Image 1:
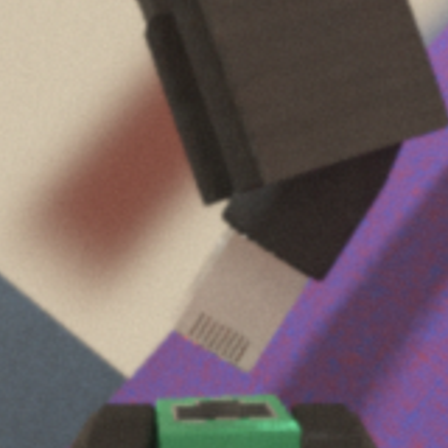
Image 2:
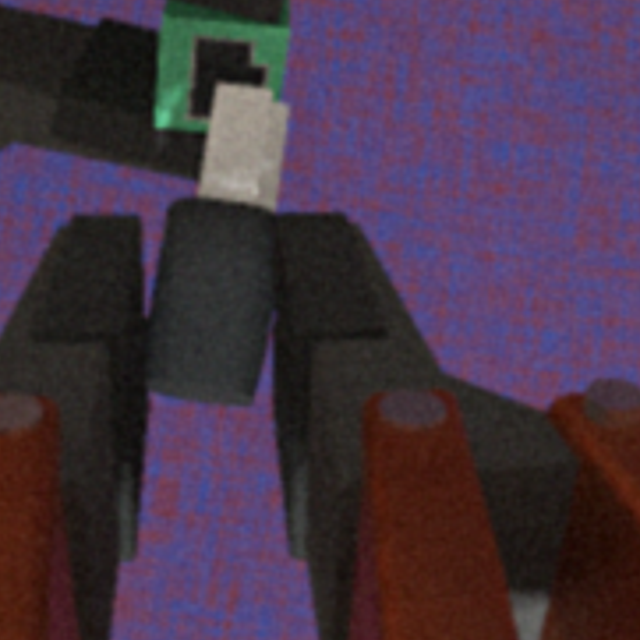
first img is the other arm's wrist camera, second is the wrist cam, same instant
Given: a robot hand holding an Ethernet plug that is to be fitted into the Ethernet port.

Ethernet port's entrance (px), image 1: (223, 411)
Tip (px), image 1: (207, 345)
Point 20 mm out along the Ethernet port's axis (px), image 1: (221, 258)
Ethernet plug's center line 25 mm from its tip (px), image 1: (310, 186)
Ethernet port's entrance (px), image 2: (220, 81)
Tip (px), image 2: (244, 106)
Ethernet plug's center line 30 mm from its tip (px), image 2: (207, 342)
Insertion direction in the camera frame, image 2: [0.03, -0.56, 0.83]
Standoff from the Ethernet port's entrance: 8.2 mm
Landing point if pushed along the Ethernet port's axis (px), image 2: (246, 73)
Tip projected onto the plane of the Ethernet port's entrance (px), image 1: (208, 405)

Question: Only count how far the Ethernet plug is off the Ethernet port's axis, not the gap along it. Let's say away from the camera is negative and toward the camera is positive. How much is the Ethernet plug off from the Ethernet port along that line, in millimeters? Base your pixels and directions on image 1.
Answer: -3.1 mm

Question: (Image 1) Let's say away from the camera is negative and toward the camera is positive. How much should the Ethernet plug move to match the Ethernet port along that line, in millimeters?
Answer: +3.1 mm

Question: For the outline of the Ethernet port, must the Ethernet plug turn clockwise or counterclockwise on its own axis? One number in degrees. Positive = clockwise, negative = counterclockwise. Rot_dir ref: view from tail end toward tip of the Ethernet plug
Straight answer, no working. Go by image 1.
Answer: 2

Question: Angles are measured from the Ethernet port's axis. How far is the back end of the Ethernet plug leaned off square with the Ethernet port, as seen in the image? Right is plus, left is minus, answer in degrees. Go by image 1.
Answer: 33°

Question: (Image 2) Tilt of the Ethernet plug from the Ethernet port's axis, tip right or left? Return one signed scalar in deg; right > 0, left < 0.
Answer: 4

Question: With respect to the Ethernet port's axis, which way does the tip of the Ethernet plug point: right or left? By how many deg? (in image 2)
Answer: Right, 4°
